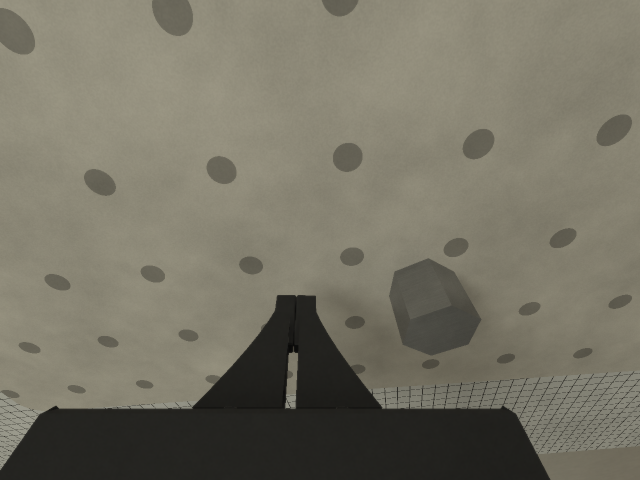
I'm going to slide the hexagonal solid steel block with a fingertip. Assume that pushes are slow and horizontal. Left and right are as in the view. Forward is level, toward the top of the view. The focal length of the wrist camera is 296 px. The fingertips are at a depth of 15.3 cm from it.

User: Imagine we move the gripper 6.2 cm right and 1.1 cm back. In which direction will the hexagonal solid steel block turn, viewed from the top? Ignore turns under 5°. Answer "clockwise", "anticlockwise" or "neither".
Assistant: neither

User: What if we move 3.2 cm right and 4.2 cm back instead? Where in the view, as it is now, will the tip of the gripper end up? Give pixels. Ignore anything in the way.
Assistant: [352, 346]

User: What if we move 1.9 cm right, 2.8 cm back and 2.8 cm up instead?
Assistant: [335, 380]

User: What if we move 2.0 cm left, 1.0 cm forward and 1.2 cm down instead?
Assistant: [259, 269]
